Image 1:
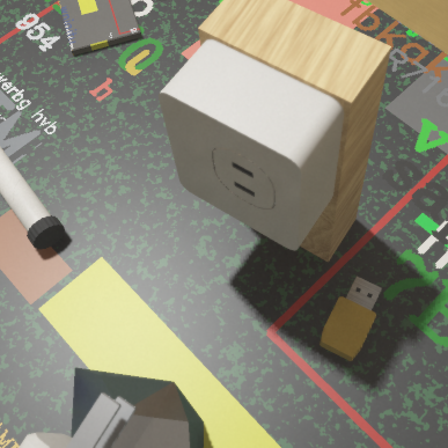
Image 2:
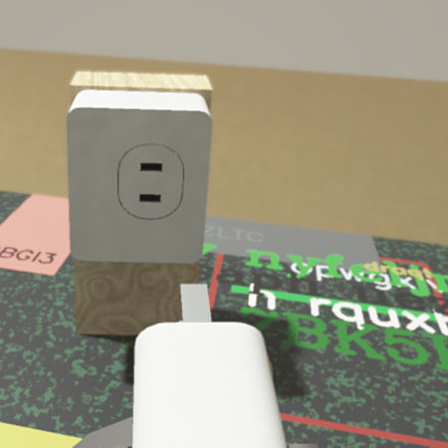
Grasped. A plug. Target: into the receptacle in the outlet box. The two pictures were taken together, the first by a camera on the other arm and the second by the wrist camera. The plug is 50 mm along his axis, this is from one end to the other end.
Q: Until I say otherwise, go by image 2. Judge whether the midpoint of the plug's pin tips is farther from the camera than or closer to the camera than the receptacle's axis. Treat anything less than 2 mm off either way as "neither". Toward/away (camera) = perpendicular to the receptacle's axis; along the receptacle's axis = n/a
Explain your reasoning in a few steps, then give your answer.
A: Image 2: tip at (192, 304), receptacle at (150, 182)
Image 1: tip at (120, 400), receptacle at (243, 179)
Let g be the gap along the axis, d the offset away from image 2's camera, and s the offset to the right in image 2
s ≈ 10.2 mm
In image 2 it looks 30.2 mm out along the axis: 0.39 g + 0.92 d - 0.06 s = 30.2
In image 1 it looks 69.8 mm out along the axis: 0.92 g + 0.36 d - 0.17 s = 69.8
Solving: g = 77.5 mm, d = 0.6 mm
So: neither
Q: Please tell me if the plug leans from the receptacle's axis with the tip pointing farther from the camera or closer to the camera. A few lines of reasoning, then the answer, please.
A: If it were straight, the plug would be seen about 35° from end-on
It's seen about 46° from end-on
Its tail end leans 46 - 35 = 11° farther from the camera, so its tip points closer to the camera
So: Closer
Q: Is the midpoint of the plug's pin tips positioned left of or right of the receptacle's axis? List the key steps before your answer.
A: Tip at (192, 304), receptacle at (150, 182)
Gap along the axis ≈ 77.5 mm
Pushed straight in, it lands at (177, 183)
Its miss has a component of 27.2 px right
Scale that way ≈ 2.67 px/mm
Offset = 27.2 / 2.67 = 10.2 mm
So: Right
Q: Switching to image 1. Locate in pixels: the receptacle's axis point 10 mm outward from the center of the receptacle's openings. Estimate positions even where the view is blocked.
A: (226, 202)
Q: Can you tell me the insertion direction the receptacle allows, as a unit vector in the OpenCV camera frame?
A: [0.55, -0.73, 0.42]
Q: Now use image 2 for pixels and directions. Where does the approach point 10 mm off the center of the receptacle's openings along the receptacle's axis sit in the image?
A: (150, 193)
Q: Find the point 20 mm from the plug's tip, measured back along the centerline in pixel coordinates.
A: (198, 371)
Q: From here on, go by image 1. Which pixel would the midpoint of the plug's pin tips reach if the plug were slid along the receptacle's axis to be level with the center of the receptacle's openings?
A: (269, 193)
